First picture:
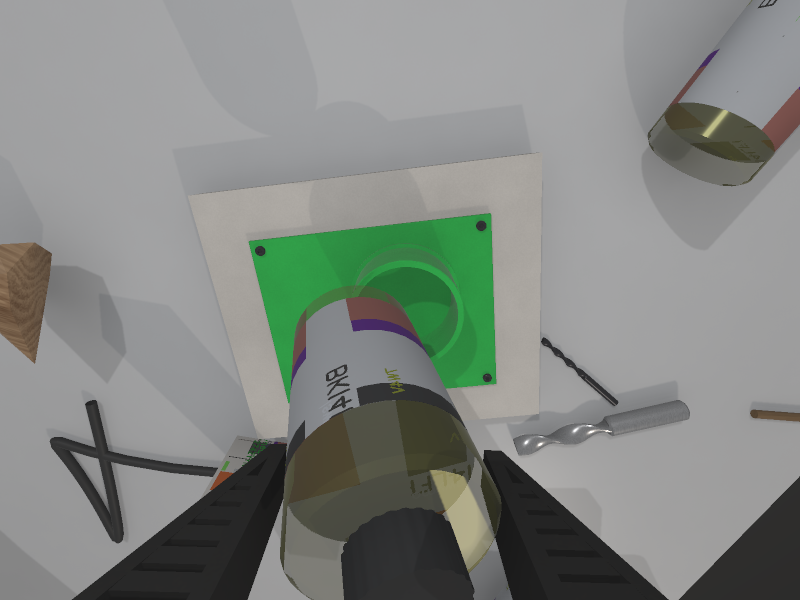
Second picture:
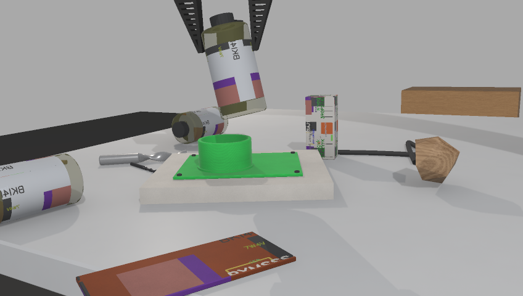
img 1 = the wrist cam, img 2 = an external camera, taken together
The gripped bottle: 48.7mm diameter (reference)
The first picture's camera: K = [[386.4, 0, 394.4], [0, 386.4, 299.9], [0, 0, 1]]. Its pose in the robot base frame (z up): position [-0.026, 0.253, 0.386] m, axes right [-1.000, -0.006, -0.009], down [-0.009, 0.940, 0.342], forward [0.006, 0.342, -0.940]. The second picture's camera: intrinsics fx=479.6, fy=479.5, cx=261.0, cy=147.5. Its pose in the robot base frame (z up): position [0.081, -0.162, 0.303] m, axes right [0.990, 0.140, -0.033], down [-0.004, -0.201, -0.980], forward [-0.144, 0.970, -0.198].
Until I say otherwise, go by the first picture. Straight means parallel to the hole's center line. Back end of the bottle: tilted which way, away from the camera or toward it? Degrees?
Away from the camera, 3°
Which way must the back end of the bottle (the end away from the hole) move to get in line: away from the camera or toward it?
Toward it
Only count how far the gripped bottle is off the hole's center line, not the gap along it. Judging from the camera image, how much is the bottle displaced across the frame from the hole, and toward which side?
22.5 mm toward the left
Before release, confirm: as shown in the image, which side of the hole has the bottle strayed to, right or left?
Left
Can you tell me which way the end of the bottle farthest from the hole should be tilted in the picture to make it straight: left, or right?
Left
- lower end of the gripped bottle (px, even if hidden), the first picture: (353, 337)
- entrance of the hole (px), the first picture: (406, 317)
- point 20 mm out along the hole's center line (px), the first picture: (406, 335)
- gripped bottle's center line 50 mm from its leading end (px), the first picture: (370, 417)
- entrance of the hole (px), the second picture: (224, 138)
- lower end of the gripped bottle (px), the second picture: (244, 114)
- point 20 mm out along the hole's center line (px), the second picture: (223, 119)
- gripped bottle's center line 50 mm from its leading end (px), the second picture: (233, 67)
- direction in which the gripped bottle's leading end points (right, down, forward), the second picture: [0.23, 0.97, 0.09]
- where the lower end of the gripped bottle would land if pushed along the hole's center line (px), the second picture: (245, 138)
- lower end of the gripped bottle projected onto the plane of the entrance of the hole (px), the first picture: (359, 314)
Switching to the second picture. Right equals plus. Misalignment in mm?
21.8 mm
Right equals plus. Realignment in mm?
-21.8 mm
